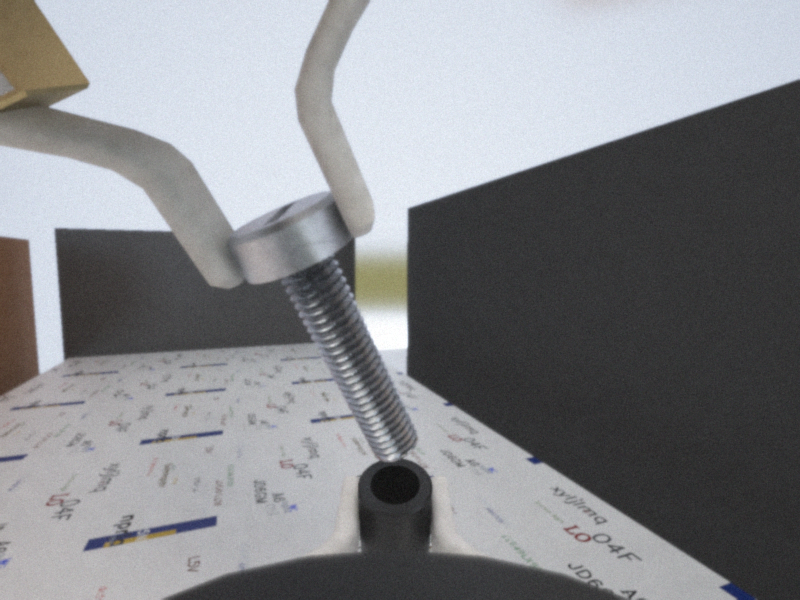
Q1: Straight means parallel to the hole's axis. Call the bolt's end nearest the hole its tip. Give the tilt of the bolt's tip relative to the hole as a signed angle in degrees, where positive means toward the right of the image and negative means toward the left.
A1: +21°

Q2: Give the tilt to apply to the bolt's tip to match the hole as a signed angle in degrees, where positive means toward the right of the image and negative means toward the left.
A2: -21°
